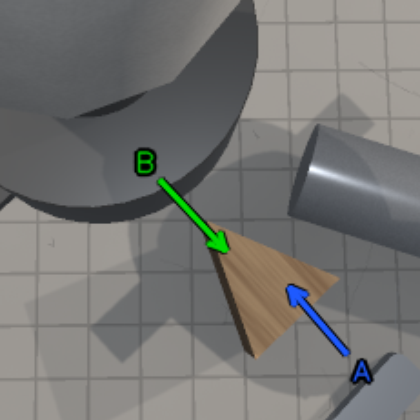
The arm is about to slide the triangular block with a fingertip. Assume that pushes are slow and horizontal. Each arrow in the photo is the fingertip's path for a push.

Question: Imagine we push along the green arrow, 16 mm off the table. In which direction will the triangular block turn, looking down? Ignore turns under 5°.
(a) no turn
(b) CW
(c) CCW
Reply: a
